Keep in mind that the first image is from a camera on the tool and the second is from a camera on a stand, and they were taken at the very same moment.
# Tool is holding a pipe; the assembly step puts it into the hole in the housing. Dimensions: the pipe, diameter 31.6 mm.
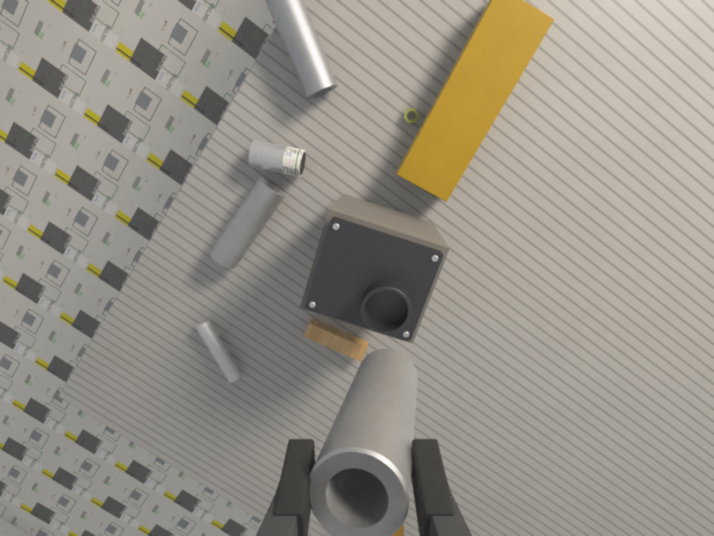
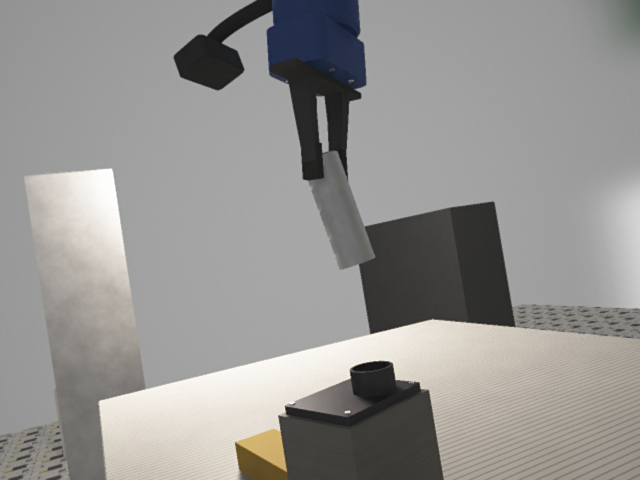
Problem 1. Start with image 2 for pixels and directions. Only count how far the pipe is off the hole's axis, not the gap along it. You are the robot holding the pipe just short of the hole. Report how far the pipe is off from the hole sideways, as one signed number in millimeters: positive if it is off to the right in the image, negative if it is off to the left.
+2.6 mm
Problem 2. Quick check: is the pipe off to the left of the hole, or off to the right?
It's off to the right.
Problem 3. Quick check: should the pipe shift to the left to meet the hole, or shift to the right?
It should shift to the left.
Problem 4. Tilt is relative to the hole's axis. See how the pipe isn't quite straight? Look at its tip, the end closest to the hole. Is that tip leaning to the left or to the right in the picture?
Right
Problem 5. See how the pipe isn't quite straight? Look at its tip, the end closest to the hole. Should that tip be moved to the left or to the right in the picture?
Left
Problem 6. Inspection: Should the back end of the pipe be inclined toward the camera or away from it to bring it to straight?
The back end should be inclined 2° away from the camera.
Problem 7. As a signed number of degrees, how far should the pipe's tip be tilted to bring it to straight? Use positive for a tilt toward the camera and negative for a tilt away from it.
+2°
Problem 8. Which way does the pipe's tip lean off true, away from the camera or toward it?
Away
